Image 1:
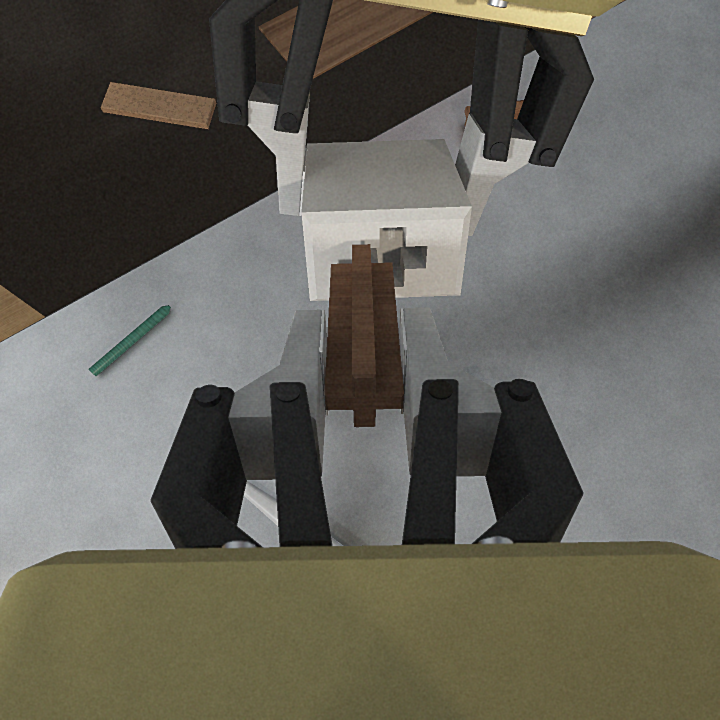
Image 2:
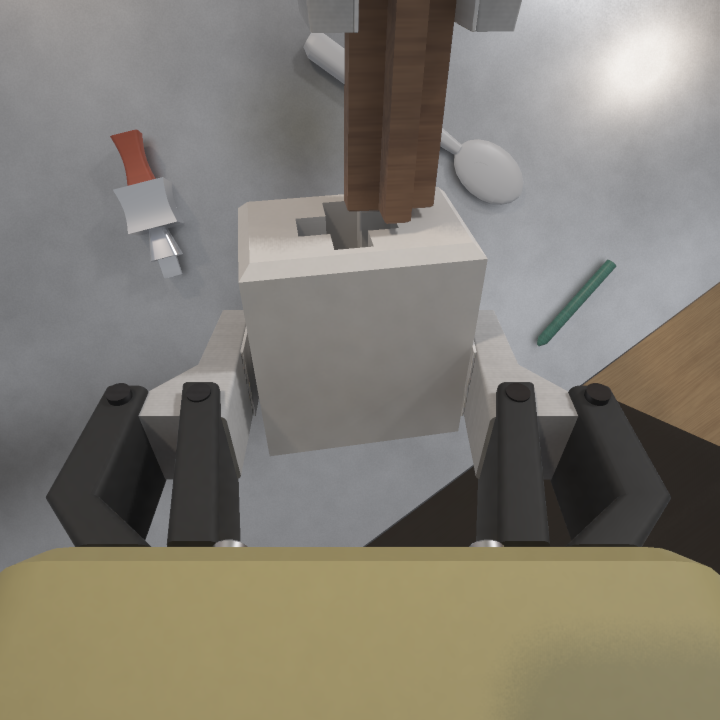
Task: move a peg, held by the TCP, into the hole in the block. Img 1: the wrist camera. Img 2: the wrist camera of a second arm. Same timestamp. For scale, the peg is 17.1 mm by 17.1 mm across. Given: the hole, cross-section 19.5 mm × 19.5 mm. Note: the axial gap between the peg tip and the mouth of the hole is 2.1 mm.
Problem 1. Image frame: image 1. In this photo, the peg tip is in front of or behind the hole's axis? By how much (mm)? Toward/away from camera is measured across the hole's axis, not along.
1.0 mm behind
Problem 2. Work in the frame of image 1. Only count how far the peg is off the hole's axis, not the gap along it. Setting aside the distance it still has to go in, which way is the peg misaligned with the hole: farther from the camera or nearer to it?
Farther
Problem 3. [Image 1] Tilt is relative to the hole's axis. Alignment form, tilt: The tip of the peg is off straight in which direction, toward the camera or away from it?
The tip is off straight by 2° toward the camera.
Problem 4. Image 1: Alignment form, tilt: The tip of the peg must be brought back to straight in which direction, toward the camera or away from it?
The tip must be brought back 2° away from the camera.
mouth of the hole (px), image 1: (392, 258)
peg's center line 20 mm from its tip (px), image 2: (394, 97)
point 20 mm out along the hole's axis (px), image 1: (398, 300)
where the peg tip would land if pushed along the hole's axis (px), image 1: (361, 265)
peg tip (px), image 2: (388, 205)
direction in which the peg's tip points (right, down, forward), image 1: [-0.01, -0.70, 0.72]
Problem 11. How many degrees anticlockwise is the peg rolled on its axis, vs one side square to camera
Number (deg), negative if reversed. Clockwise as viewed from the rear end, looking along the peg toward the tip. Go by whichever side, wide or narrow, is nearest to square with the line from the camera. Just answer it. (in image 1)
0
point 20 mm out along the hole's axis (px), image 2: (343, 117)
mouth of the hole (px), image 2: (346, 223)
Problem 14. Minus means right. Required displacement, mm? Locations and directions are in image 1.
-8.9 mm
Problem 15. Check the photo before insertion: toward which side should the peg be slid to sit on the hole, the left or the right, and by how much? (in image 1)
The right, 8.9 mm
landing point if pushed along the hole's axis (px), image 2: (387, 215)
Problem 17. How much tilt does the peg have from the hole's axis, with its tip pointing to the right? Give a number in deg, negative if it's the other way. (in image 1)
2
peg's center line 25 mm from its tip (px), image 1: (362, 327)
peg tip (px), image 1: (361, 269)
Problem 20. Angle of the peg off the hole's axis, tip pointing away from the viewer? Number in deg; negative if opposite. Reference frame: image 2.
-2
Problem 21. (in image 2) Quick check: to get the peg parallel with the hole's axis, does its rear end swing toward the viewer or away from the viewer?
toward
